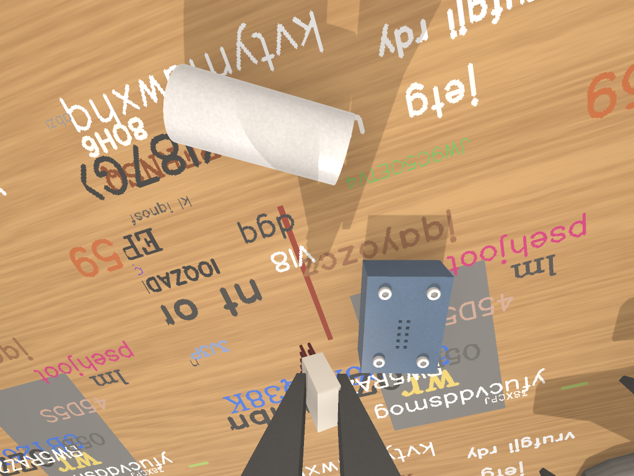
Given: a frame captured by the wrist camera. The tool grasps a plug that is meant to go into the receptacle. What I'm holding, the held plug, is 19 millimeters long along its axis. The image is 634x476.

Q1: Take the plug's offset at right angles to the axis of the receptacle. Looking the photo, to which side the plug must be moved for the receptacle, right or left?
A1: Right
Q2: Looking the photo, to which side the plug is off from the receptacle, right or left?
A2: Left
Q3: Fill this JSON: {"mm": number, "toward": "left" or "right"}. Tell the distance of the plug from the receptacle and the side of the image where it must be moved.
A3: {"mm": 31.4, "toward": "right"}
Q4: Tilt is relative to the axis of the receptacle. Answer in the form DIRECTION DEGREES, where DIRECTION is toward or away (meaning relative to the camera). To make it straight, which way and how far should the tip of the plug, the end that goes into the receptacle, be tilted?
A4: away 4
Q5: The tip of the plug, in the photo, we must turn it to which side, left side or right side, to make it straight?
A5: right
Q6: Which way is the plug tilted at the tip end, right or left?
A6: Left
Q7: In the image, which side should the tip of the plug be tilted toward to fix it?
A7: Right
